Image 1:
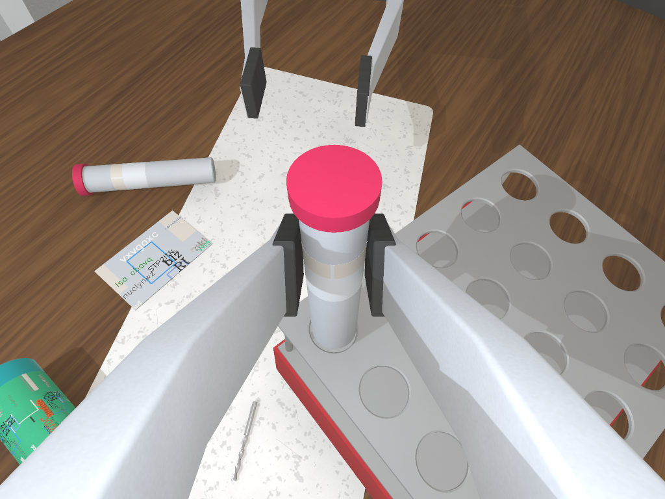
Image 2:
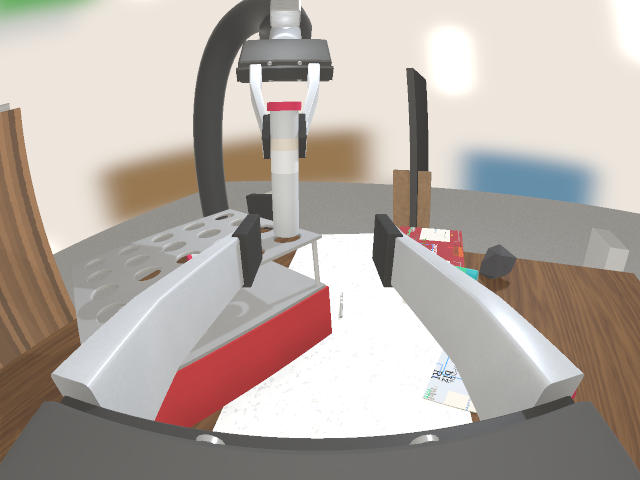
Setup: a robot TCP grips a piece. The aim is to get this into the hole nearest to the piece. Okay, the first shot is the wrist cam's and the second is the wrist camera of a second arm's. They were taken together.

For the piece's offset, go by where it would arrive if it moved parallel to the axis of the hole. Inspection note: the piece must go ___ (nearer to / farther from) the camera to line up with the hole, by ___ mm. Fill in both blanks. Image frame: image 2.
Nearer to, 1.0 mm
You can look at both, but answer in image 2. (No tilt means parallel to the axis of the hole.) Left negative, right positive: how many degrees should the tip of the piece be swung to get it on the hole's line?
4.8°
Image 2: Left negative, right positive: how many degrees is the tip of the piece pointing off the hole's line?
-4.8°
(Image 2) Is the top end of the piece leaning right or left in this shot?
Right.
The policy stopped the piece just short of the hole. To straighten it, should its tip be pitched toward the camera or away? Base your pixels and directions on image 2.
Its tip should be pitched toward the camera.
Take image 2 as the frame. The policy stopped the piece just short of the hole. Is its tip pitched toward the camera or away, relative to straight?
Its tip is pitched away from the camera.
